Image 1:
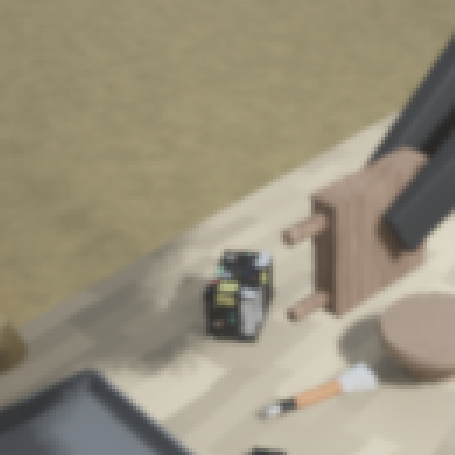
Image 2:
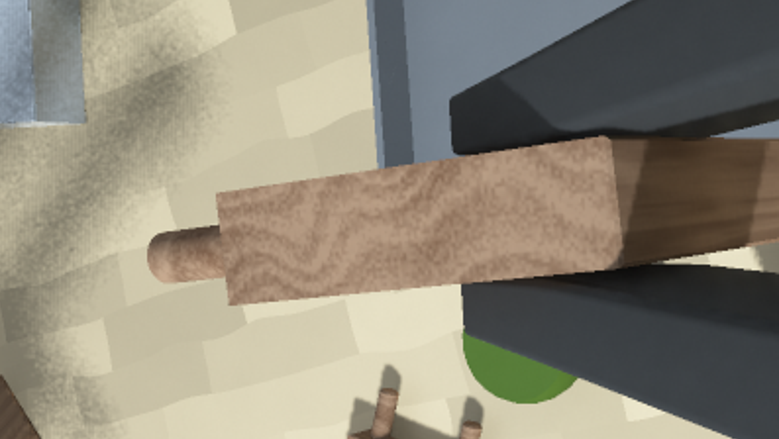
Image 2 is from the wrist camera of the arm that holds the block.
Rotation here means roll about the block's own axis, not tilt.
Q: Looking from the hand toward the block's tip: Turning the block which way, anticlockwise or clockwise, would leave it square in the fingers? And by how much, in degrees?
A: clockwise, 1 deg
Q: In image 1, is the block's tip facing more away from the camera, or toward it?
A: toward
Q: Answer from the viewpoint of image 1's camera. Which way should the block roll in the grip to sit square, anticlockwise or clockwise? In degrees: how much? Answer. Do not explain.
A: anticlockwise, 1 deg
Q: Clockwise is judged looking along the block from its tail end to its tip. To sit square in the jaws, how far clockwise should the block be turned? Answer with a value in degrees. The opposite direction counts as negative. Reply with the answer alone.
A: 1
